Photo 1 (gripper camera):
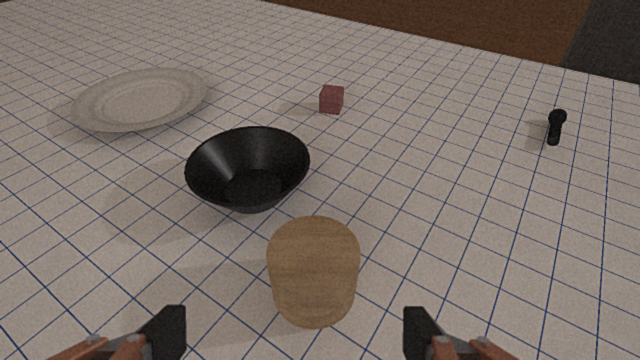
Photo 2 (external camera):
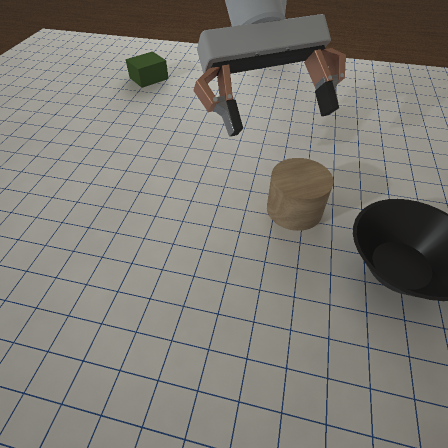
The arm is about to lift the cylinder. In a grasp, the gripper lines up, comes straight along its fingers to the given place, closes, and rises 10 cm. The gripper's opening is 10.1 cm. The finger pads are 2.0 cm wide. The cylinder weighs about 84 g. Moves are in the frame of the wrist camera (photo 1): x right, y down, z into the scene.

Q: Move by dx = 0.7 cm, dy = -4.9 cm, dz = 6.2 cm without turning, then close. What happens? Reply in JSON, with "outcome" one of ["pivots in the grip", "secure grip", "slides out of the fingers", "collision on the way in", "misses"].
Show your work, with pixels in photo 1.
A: Open fingertips: (235, 210) and (390, 211)
Their height above the table: 6.5 cm
Way in: clear.
Between the pads: nothing. They close 1.3 cm to the side of it.
Answer: {"outcome": "misses"}

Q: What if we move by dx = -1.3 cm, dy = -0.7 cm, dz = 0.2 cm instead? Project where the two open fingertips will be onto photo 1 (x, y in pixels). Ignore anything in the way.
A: (160, 312) and (373, 313)

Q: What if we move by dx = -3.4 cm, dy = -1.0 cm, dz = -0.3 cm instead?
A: (110, 308) and (330, 309)

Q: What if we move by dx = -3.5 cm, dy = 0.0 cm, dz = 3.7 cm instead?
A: (152, 299) and (326, 300)
